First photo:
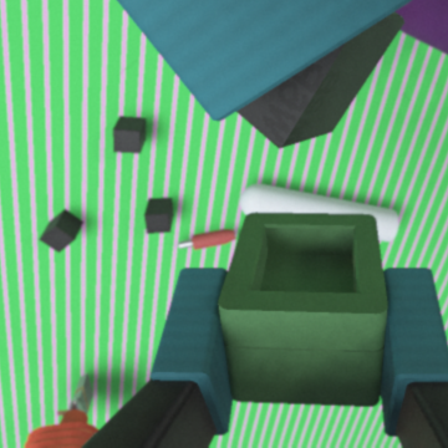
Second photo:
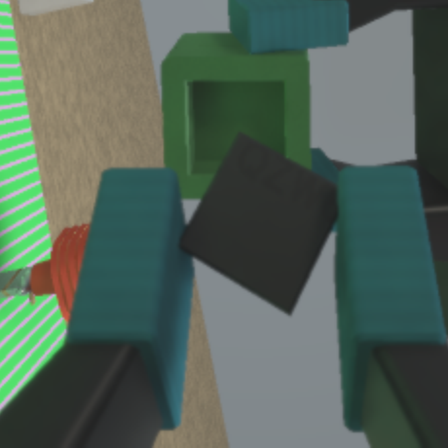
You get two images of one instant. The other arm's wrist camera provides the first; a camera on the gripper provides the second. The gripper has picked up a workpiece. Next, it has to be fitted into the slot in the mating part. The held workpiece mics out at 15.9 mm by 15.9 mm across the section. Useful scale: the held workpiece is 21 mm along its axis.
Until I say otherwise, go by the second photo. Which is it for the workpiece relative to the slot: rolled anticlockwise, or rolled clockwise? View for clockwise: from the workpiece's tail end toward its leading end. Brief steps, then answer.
Across its leading end, its midline runs from [244, 279] to [292, 186]
Matched to the slot, that would run from [269, 286] to [269, 180]
So it's rolled about 29° clockwise
=> clockwise
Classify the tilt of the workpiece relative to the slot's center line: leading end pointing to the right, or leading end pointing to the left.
right
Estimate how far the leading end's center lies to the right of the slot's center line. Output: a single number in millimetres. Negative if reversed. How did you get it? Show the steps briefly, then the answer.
Leading end at [269, 232], slot at [236, 128]
Gap along the axis ≈ 33.0 mm
Pushed straight in, it lands at [273, 151]
Its miss has a component of 39.6 px to the right
Scale that way ≈ 5.15 px/mm
Offset = 39.6 / 5.15 = 7.7 mm
=> +7.7
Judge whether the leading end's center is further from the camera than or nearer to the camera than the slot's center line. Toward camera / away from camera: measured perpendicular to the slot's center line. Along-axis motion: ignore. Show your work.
The second photo: leading end at [269, 232], slot at [236, 128]
The first photo: leading end at [268, 109], slot at [306, 255]
Let g be the gap along the axis, d the offset away from the second photo's camera, and s the offset to the right in the second photo
s ≈ 7.7 mm
In the second photo it looks 13.7 mm out along the axis: 0.33 g + 0.94 d - 0.08 s = 13.7
In the first photo it looks 21.3 mm out along the axis: 0.77 g + 0.14 d - 0.62 s = 21.3
Solving: g = 33.2 mm, d = 3.6 mm
=> further
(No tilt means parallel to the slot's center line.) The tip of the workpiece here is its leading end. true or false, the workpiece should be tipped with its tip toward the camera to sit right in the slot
true
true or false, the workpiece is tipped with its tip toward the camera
false
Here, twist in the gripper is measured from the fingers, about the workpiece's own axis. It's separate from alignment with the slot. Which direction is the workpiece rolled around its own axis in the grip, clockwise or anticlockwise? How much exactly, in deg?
clockwise, 29 degrees
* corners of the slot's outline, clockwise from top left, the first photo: [265, 225], [353, 227], [357, 291], [250, 288]
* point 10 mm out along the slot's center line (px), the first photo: [305, 211]
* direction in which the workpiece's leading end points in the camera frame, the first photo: [-0.50, 0.77, 0.39]
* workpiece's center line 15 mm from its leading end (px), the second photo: [265, 223]
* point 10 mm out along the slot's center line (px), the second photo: [232, 146]
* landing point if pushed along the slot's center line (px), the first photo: [278, 280]
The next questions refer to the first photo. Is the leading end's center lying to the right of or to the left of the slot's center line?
left
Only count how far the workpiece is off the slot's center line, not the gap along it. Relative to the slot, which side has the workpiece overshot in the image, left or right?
Left
